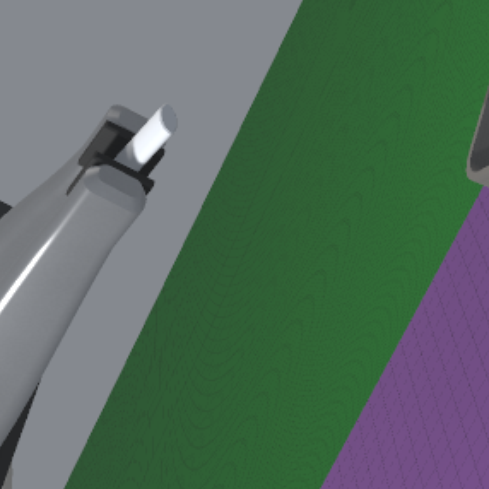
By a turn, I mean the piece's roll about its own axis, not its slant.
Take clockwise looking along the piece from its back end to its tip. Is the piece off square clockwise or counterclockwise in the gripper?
Clockwise

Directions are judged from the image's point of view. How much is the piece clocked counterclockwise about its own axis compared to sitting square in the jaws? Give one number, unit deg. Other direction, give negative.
+24

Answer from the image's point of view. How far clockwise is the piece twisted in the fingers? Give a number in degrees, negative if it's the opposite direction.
-24

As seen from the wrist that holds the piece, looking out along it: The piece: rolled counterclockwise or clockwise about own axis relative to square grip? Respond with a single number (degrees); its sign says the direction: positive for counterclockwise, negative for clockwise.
-24
